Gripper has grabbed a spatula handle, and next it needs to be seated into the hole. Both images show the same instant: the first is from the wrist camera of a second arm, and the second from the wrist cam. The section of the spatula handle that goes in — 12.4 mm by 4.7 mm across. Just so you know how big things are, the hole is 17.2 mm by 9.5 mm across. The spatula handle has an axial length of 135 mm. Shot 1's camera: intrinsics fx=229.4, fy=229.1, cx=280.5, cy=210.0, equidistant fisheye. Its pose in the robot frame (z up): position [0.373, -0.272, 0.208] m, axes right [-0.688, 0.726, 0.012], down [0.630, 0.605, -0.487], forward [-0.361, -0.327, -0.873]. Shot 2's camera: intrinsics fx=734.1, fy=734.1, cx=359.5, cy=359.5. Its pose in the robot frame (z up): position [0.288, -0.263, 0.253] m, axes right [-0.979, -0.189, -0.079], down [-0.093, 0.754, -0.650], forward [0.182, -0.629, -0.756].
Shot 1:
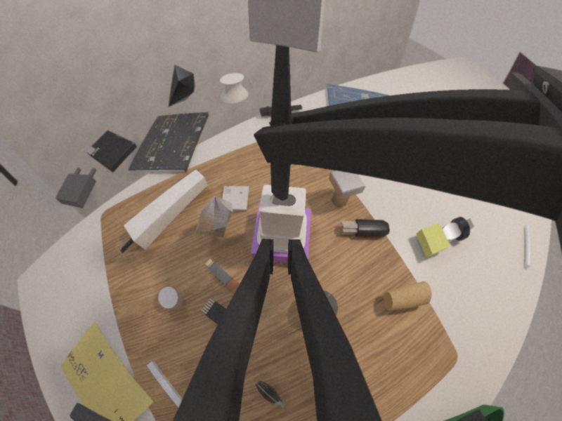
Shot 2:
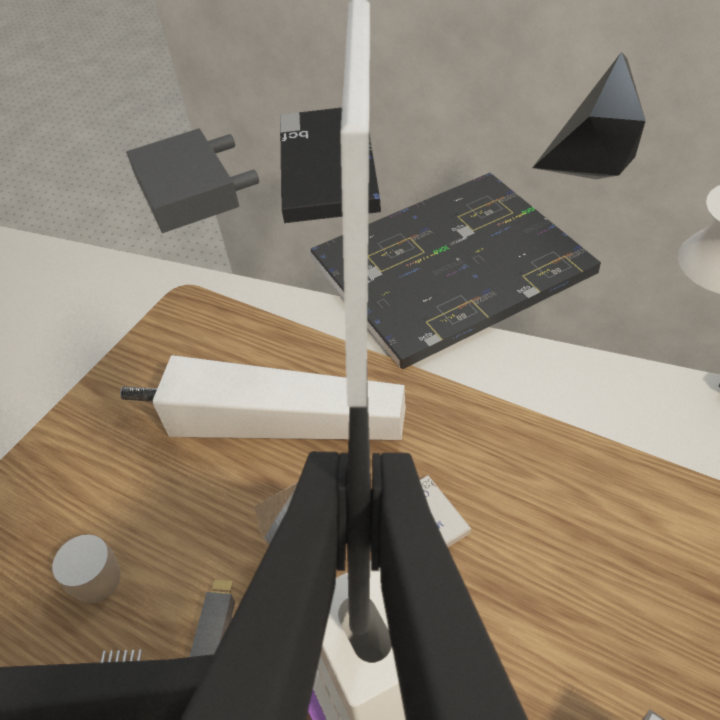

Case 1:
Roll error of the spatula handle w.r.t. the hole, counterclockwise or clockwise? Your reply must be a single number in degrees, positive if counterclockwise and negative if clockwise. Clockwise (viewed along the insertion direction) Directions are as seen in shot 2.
-27.3

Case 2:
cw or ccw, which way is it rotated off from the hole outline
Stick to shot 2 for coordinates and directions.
cw

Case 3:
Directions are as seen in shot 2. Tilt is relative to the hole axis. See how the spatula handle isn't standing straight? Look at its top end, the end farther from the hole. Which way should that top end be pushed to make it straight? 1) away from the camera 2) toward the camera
2

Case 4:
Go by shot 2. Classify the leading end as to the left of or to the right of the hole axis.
left

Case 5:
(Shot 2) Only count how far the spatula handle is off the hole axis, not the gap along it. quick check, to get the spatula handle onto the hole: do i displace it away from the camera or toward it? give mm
toward the camera, 2.1 mm

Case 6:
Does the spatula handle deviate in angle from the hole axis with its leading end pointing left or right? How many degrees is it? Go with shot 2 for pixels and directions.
4.9° left

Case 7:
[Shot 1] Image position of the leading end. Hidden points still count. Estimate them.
[279, 197]

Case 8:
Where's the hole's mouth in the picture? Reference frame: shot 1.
[283, 199]

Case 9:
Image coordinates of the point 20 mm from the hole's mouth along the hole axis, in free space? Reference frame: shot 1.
[283, 181]

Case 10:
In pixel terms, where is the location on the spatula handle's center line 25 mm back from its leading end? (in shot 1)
[280, 170]

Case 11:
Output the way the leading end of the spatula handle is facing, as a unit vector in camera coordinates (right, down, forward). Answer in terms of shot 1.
[-0.01, 0.56, 0.83]

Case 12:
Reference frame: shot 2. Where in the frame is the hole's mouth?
[364, 627]

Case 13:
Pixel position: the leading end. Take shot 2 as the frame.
[359, 616]

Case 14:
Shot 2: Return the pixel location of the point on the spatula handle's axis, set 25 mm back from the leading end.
[359, 565]

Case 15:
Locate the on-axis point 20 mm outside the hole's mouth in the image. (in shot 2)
[358, 593]

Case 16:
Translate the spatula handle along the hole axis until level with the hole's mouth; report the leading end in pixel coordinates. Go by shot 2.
[360, 619]

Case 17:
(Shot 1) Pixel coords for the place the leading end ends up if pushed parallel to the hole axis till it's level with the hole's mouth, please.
[279, 199]

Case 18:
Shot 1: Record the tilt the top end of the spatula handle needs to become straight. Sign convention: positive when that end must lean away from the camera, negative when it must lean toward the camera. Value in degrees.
-5.2°

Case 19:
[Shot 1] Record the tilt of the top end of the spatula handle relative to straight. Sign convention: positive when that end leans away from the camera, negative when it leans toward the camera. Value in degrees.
5.2°

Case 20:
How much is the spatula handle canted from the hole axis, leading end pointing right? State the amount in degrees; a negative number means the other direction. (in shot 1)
0.0
